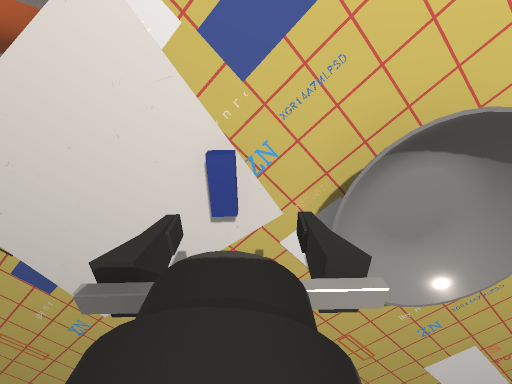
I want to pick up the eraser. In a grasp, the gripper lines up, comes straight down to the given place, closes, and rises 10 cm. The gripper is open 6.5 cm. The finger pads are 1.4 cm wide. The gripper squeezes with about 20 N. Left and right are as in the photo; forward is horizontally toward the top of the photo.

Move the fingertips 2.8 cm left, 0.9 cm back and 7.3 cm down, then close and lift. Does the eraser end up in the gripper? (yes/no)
yes

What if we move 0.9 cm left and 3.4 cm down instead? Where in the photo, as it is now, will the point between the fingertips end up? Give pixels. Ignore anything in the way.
(228, 196)

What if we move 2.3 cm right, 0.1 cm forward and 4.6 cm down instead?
(273, 187)

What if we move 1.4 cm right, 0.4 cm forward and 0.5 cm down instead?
(263, 213)

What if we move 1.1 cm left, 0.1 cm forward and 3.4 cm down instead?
(225, 195)

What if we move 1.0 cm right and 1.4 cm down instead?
(256, 211)

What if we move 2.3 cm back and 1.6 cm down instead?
(241, 239)
